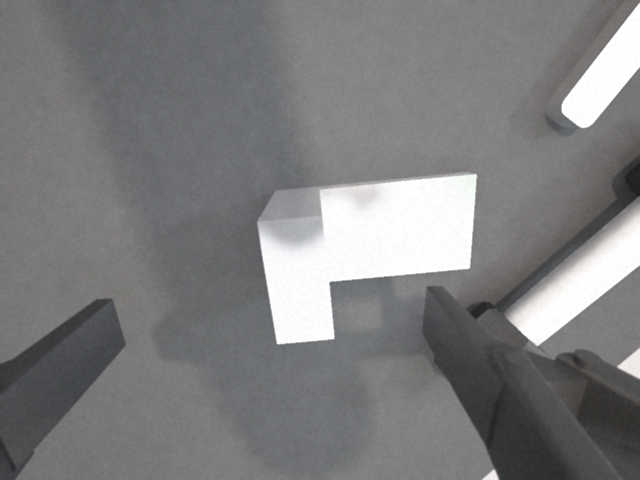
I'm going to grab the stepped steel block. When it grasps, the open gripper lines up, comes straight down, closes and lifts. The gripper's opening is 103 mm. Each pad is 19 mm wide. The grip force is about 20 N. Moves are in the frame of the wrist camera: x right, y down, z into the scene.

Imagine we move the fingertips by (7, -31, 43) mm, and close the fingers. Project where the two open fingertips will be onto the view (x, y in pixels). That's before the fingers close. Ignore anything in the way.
(193, 233) and (409, 226)

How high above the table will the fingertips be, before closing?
35 mm

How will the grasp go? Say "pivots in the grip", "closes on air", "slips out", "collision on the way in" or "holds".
holds

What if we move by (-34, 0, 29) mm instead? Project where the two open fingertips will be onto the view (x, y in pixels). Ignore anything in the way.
(84, 304) and (323, 295)

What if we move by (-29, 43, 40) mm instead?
(112, 393) and (333, 384)

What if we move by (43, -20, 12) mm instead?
(256, 261) and (527, 251)

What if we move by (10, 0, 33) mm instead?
(190, 302) and (421, 293)

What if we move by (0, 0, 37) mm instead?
(172, 301) and (397, 292)

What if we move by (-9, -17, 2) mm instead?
(97, 271) and (397, 260)

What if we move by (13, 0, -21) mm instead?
(117, 343) and (495, 328)
